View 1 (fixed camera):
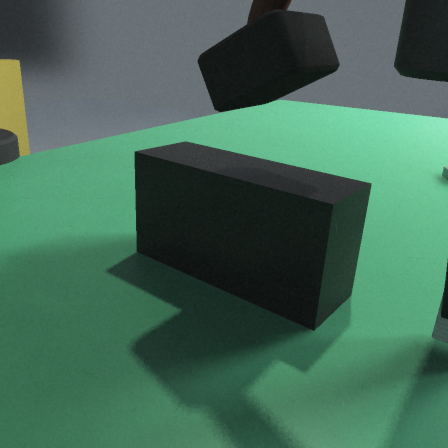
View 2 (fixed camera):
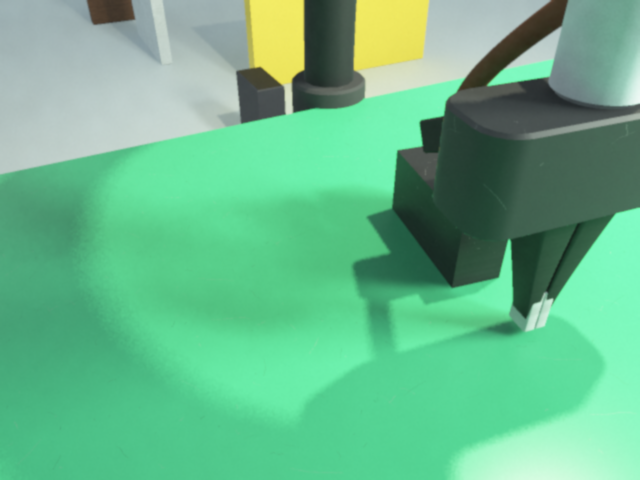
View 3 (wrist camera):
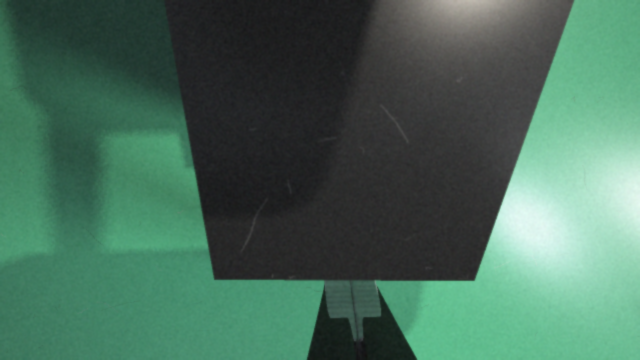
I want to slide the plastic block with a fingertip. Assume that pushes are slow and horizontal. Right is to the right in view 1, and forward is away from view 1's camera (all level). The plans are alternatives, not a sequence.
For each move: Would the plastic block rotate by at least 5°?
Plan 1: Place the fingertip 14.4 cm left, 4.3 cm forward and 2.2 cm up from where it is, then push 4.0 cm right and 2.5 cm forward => Yes
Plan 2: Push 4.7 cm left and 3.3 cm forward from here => No
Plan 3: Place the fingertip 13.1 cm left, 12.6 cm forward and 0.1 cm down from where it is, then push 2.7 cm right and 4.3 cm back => No
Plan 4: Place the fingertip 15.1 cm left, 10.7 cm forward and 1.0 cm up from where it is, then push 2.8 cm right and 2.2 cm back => No
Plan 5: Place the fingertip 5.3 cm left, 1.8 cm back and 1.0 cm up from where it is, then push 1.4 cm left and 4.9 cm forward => Yes
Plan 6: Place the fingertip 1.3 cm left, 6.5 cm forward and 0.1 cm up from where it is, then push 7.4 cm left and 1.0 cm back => Yes
